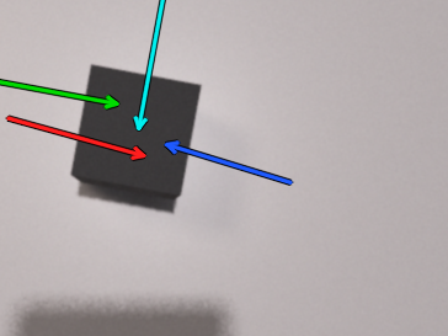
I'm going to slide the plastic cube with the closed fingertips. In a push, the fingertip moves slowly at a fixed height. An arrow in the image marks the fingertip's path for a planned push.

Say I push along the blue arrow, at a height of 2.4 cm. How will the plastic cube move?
It slides along with almost no turn.

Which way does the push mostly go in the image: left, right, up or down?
left
